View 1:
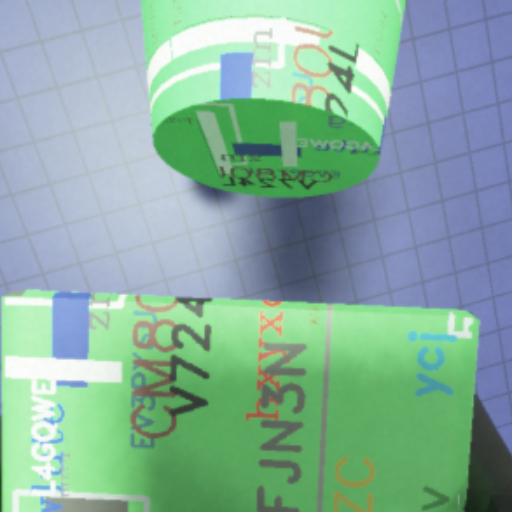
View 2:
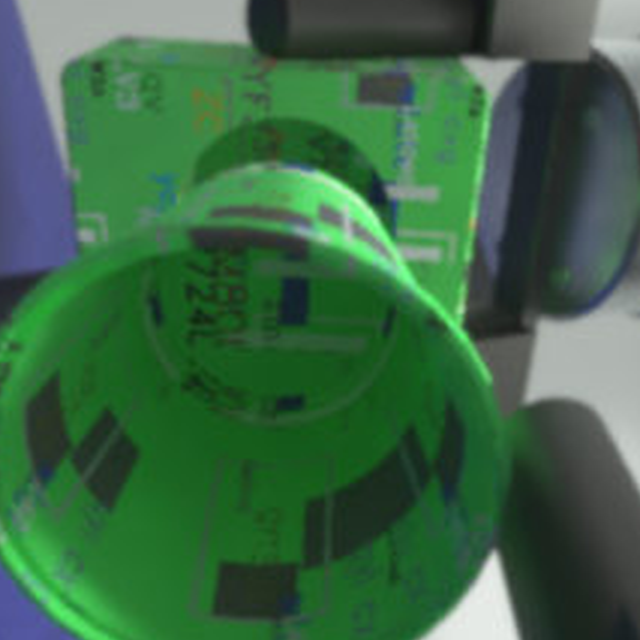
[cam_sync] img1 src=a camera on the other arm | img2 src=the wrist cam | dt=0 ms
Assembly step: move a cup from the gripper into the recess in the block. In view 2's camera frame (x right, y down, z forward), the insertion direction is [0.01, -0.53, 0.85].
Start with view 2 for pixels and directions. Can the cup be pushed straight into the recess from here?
Yes. It's lined up and straight, so slide it straight in.
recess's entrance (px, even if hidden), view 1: (262, 328)
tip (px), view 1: (267, 158)
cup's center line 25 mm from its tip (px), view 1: (274, 5)
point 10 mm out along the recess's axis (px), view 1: (264, 271)
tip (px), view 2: (274, 289)
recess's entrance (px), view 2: (284, 234)
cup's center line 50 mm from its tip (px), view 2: (247, 444)
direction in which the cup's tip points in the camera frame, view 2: [0.01, -0.53, 0.85]
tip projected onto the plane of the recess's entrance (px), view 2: (284, 235)
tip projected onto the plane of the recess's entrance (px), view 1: (261, 328)
